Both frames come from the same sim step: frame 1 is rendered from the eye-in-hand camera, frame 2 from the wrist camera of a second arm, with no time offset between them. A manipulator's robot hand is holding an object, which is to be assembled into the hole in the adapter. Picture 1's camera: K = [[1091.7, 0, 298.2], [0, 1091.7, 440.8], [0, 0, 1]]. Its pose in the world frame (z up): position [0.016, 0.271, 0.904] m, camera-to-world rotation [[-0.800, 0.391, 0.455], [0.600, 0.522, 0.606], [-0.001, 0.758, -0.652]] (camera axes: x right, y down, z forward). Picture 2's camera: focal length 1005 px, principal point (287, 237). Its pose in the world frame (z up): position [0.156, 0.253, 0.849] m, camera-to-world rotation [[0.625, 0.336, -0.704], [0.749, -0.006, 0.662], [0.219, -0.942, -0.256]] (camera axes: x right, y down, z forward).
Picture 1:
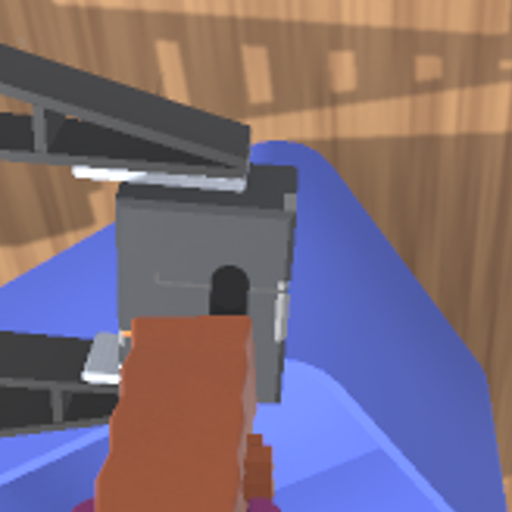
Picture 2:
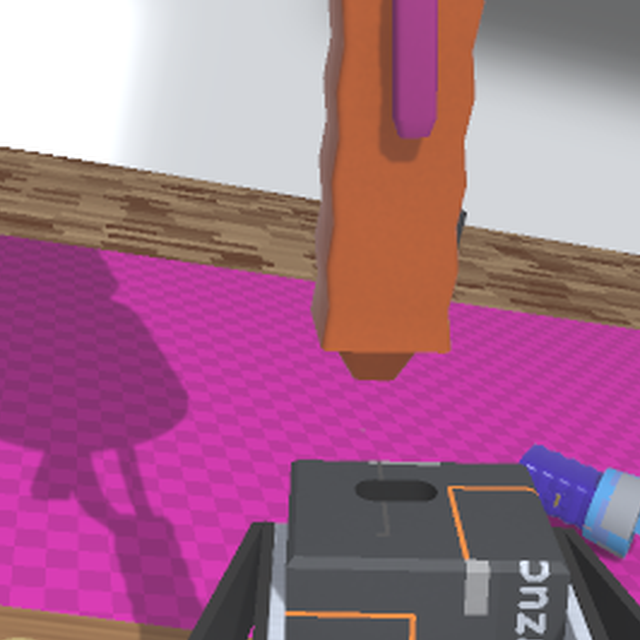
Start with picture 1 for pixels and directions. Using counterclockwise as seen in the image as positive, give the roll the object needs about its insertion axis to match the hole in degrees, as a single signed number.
-6

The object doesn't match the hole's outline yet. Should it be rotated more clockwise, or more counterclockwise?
It should be rotated more clockwise.

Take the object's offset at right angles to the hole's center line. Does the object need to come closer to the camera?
No.

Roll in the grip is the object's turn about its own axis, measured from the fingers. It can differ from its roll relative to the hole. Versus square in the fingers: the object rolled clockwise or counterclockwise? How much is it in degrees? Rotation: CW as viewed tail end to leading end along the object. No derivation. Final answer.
Counterclockwise, 1°

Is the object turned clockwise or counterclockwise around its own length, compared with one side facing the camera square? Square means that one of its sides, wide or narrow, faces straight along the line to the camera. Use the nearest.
Counterclockwise

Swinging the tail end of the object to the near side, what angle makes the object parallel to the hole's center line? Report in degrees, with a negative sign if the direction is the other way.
2

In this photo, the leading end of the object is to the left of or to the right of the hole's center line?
Left

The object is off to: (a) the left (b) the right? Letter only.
a

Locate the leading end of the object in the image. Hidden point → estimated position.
(199, 339)

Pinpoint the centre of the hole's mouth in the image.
(229, 298)

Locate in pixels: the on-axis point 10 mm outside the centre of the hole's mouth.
(225, 335)

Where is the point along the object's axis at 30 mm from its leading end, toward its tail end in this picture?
(178, 499)

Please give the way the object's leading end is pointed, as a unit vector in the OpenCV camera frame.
[0.00, -0.63, 0.77]

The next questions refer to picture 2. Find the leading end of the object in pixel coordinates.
(373, 376)

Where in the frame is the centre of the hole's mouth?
(396, 490)

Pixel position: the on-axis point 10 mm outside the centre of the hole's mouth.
(398, 418)

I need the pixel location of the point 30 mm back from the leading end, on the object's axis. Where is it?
(392, 127)

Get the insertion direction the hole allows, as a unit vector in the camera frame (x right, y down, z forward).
[0.00, 0.96, 0.27]

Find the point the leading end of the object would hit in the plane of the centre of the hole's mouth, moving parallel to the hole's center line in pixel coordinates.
(370, 502)

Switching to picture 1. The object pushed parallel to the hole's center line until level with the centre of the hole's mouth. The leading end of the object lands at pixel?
(208, 275)
